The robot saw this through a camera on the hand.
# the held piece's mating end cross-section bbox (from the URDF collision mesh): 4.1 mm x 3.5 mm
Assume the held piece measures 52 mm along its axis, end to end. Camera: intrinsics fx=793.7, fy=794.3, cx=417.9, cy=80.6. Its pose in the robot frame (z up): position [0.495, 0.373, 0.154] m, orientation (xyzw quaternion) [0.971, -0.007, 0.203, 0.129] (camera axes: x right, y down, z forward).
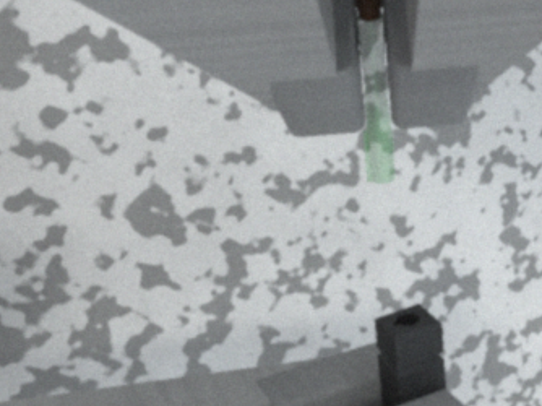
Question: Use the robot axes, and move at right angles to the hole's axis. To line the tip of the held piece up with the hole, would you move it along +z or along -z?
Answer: -z

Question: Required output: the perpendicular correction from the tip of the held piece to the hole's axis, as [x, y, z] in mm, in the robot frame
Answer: [4.6, 0.1, -6.4]

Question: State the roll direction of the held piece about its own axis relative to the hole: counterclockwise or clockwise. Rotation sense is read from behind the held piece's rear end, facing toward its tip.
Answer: Clockwise

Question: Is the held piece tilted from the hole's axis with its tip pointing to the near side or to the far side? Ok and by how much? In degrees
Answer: 0 deg

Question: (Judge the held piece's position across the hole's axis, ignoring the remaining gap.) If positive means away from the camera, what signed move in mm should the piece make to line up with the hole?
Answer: +8 mm

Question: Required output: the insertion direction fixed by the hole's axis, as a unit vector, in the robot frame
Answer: [0.09, -0.99, 0.04]

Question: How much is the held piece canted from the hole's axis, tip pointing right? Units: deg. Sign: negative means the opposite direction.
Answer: 0
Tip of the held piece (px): [383, 179]
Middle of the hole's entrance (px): [407, 319]
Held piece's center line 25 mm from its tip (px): [369, 12]
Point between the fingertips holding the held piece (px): [373, 64]
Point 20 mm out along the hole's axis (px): [399, 207]
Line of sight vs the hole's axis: 59 deg
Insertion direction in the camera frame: [0.06, 0.97, 0.25]
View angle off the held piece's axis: 69 deg

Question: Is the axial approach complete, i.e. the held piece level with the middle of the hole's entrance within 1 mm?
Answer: No
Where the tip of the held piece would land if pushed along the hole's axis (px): [396, 346]
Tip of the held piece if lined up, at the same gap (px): [395, 160]
